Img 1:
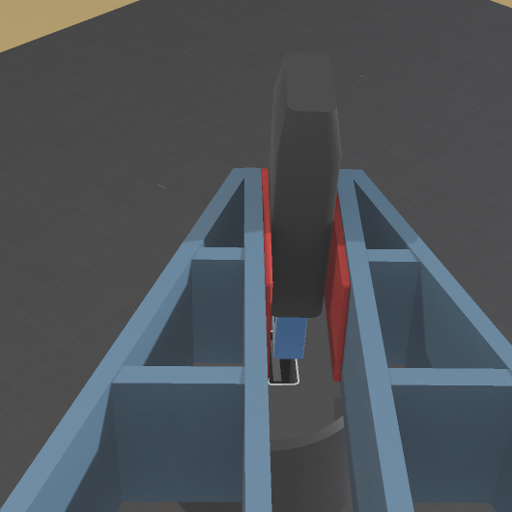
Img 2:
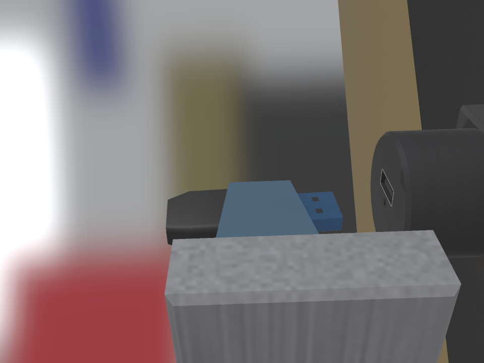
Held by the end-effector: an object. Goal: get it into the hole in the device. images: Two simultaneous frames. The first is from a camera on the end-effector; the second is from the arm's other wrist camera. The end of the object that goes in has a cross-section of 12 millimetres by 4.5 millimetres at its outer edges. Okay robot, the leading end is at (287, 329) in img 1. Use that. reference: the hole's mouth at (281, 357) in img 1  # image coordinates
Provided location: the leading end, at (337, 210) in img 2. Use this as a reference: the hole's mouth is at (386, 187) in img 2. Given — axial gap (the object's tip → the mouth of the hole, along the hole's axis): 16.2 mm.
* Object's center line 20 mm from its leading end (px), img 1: (295, 235)
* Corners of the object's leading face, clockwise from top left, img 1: (271, 301), (299, 301), (303, 360), (273, 359)
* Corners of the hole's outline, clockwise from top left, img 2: (382, 169), (393, 191), (391, 206), (380, 182)
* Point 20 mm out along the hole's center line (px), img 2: (318, 189)
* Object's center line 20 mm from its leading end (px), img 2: (264, 214)
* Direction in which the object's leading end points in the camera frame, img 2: [1.00, -0.06, 0.06]
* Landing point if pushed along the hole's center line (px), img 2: (396, 208)
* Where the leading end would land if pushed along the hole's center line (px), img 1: (282, 401)

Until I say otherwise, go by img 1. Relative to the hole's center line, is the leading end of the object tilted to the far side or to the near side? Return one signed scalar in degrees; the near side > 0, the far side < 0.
-4

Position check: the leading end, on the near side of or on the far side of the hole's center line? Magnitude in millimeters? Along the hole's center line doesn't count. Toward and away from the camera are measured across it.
Near side, 10.0 mm

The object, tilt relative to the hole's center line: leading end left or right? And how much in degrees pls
Left, 1°

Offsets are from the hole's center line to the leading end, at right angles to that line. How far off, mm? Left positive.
-0.7 mm

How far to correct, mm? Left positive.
0.7 mm

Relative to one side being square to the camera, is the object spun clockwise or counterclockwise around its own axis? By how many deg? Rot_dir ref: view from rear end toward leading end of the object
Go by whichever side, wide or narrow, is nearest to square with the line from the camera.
Counterclockwise, 6°
